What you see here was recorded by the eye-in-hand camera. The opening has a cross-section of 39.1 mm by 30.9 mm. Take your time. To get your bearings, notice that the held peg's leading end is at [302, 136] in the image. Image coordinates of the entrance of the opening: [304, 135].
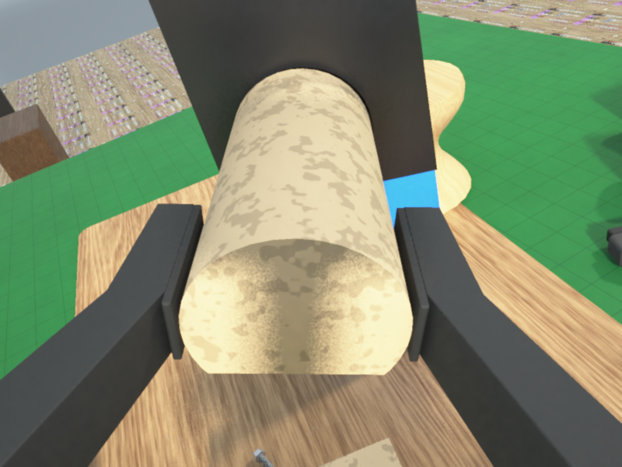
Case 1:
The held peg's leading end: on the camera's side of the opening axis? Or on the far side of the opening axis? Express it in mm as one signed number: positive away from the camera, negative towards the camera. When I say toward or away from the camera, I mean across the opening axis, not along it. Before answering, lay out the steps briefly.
Tip at [302, 136], opening at [304, 135]
Gap along the axis ≈ 3.0 mm
Pushed straight in, it lands at [302, 132]
Its miss has a component of 3.4 px towards the camera
Scale that way ≈ 3.24 px/mm
Offset = 3.4 / 3.24 = 1.0 mm
=> -1.0

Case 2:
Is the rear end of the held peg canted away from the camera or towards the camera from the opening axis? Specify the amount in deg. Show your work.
If it were straight, the held peg would be seen about 26° from end-on
It's seen about 26° from end-on
Its rear end leans 26 - 26 = 0°
=> 0°

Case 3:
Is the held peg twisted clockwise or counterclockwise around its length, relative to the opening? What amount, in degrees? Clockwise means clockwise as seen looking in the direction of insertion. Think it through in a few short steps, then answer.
Across its tip, its midline runs from [234, 135] to [370, 137]
Matched to the opening, that would run from [238, 151] to [369, 121]
So it's rolled about 15° clockwise
=> clockwise, 15°

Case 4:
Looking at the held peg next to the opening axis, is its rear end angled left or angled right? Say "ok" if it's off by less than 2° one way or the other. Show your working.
Tip at [302, 136]
50 mm back along its center line: [298, 247]
If it were straight, that would be at [298, 247]
The difference has a component of 0.6 px right
At about 5.0 px/mm, that's 0.6 / 5.0 = 0.1 mm
Its rear end leans asin(0.1 / 50) = 0° that way
=> ok

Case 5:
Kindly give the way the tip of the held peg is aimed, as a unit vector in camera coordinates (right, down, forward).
[0.00, -0.59, 0.81]
